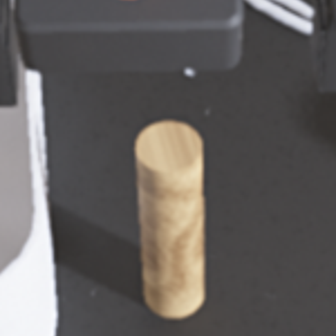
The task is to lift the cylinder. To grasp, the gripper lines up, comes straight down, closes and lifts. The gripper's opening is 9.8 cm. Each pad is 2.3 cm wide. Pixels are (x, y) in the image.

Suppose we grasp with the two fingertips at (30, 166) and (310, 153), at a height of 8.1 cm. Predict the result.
It's held firmly, and lifts cleanly.
